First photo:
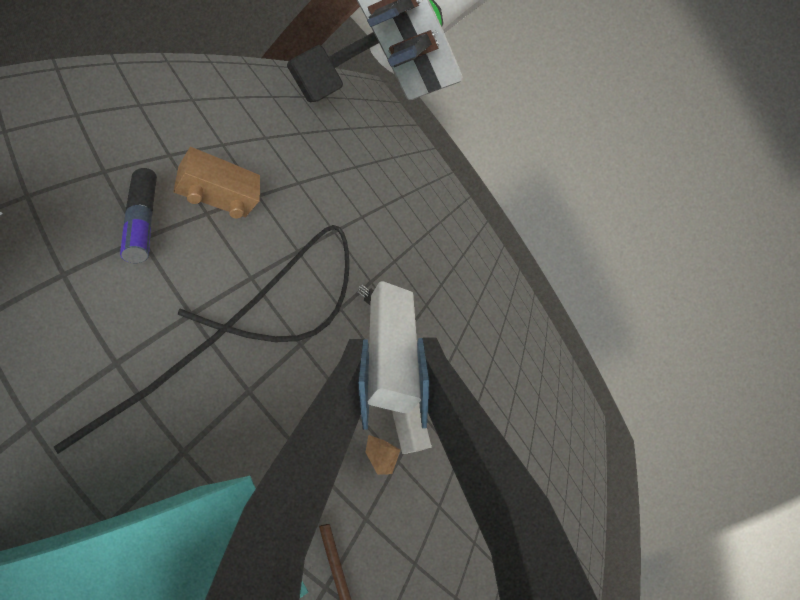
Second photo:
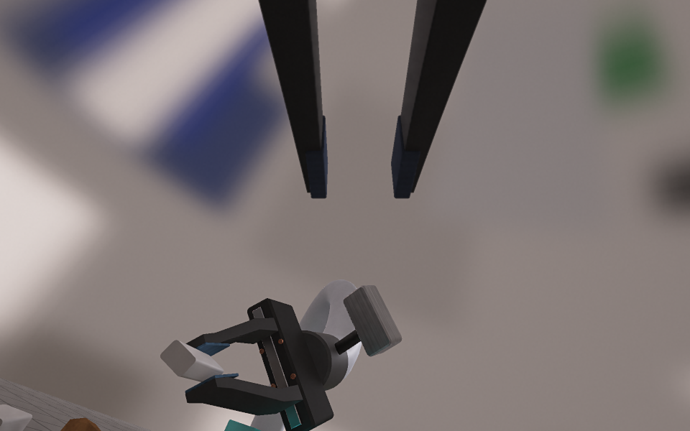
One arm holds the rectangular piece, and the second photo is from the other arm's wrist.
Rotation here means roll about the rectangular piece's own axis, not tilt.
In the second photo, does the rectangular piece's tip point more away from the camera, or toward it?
toward

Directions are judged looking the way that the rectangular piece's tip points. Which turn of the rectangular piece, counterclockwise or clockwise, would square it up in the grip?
counterclockwise

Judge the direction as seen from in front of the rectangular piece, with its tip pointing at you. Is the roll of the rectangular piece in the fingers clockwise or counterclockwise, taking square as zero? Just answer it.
counterclockwise

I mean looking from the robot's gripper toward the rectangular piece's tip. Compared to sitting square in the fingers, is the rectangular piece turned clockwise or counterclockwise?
clockwise
